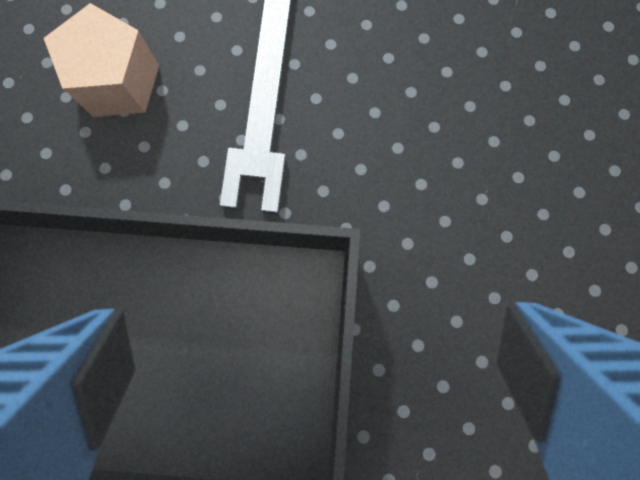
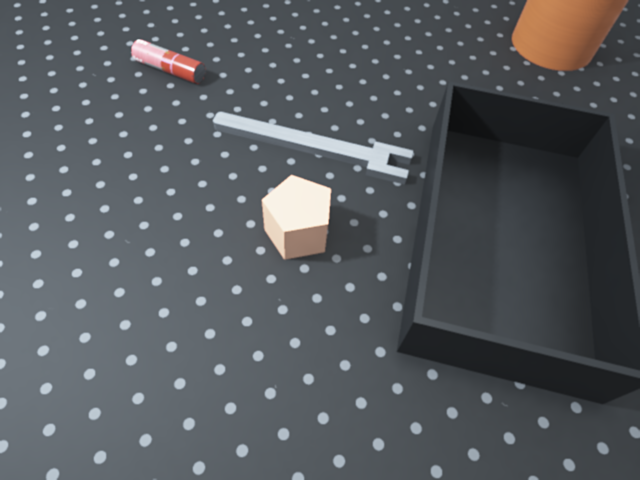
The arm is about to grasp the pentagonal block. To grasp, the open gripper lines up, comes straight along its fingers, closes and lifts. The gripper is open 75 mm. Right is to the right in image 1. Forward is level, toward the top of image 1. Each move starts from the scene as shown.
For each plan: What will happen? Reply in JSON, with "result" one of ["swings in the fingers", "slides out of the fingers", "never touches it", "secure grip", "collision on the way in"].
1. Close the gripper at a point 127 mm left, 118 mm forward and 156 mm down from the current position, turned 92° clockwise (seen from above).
{"result": "collision on the way in"}
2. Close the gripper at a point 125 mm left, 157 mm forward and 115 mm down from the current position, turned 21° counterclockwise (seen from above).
{"result": "never touches it"}
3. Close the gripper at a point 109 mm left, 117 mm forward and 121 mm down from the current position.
{"result": "never touches it"}
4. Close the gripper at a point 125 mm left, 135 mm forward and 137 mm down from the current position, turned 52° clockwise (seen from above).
{"result": "secure grip"}
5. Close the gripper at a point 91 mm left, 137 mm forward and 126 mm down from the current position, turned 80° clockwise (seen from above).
{"result": "slides out of the fingers"}
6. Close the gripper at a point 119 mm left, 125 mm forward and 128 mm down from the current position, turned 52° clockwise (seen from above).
{"result": "slides out of the fingers"}
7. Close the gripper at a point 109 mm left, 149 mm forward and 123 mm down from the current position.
{"result": "slides out of the fingers"}
